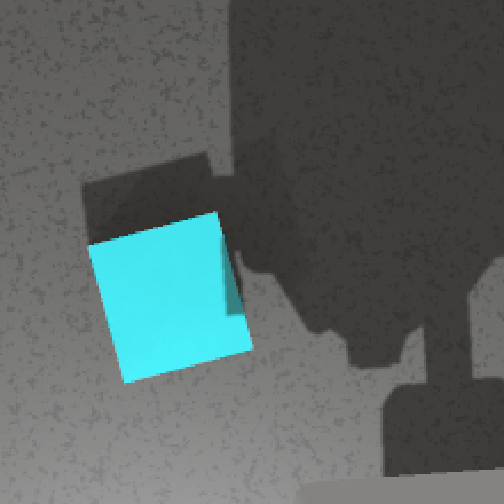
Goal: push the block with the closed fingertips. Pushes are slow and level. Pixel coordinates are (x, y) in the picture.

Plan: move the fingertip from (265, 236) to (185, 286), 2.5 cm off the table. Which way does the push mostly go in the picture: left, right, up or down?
left

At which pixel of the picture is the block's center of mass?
(168, 296)

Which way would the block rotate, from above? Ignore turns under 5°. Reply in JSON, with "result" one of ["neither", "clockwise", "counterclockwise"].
{"result": "neither"}
